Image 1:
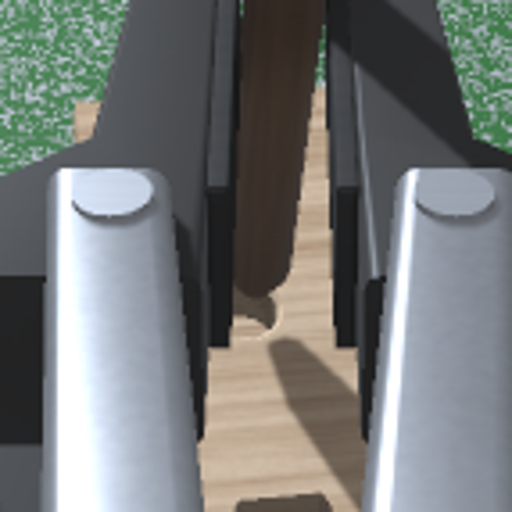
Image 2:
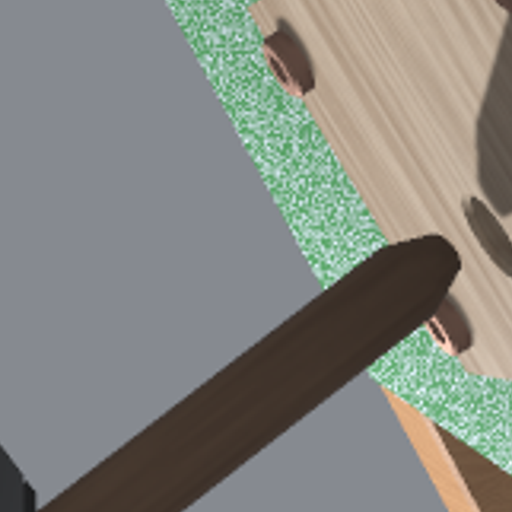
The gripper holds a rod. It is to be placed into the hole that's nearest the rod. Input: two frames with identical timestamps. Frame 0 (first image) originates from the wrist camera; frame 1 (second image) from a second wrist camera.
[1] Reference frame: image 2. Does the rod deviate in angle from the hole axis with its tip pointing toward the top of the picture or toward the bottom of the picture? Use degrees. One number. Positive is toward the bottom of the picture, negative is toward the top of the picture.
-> -5

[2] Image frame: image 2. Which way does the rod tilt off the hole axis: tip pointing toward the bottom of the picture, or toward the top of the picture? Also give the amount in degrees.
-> 5° up

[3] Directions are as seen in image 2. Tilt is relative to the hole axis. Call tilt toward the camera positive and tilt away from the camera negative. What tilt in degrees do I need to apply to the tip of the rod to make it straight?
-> +11°

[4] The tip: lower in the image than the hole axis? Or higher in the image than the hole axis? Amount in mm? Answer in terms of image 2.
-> 0.8 mm higher

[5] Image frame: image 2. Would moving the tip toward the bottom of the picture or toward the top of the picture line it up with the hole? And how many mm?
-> 0.8 mm down
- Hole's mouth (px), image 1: [243, 307]
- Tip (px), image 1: [255, 282]
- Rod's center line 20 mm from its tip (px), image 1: [267, 163]
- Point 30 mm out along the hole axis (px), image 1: [268, 67]
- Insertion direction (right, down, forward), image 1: [-0.08, 0.78, 0.62]
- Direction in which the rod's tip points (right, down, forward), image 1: [-0.06, 0.64, 0.76]
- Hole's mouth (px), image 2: [491, 236]
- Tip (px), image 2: [445, 252]
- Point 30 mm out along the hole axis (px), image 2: [130, 470]
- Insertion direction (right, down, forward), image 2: [0.84, -0.54, -0.03]
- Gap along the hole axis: 3.3 mm
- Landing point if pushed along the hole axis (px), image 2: [485, 226]
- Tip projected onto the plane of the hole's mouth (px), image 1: [252, 306]

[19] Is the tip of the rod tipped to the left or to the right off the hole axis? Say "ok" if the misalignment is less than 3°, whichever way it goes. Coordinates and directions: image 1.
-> ok
